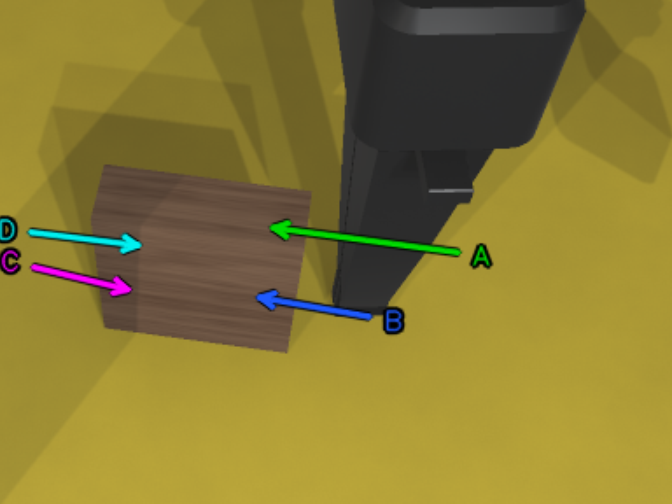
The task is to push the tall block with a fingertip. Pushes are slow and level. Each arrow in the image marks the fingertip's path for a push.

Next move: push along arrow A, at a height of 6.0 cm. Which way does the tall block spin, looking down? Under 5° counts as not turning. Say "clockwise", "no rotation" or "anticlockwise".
no rotation
